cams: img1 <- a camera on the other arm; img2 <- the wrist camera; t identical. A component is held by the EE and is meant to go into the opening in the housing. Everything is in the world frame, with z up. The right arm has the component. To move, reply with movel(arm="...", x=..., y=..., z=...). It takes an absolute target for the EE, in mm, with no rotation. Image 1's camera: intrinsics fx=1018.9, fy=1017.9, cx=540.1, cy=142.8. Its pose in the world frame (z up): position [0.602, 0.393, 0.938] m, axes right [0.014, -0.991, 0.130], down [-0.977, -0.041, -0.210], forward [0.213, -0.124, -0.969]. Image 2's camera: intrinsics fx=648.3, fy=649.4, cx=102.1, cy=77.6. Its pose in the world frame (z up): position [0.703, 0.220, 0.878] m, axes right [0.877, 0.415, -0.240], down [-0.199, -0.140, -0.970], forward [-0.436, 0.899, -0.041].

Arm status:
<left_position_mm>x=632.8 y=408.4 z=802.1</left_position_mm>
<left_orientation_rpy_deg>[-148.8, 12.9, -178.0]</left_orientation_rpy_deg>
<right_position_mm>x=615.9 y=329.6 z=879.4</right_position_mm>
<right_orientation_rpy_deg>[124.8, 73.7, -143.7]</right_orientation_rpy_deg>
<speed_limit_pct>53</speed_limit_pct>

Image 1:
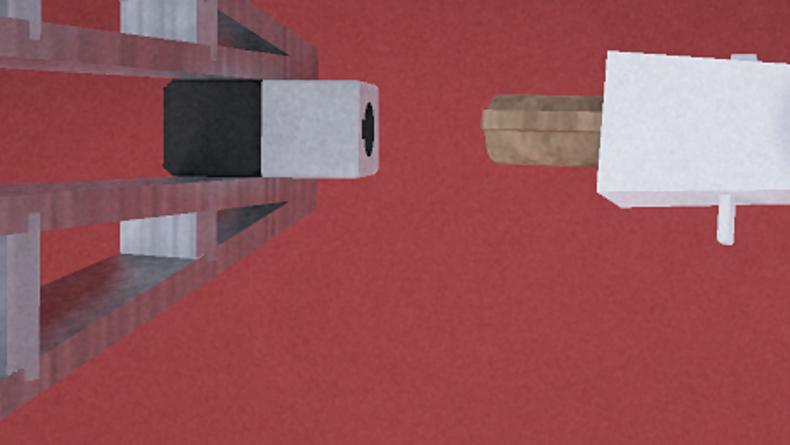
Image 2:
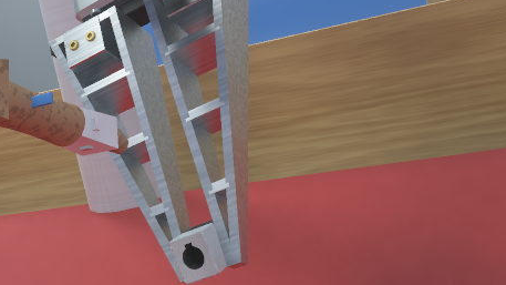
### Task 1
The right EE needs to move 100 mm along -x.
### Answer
movel(arm="right", x=515.9, y=329.6, z=879.4)
